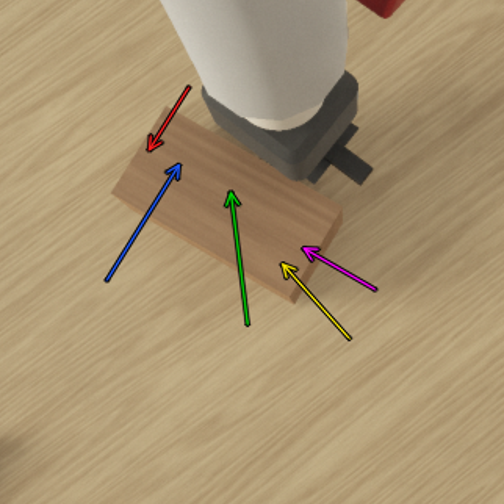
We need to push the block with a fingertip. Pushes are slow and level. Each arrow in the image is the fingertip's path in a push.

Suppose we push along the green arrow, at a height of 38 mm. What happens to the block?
It slides, and turns counterclockwise by about 10° (seen from above).
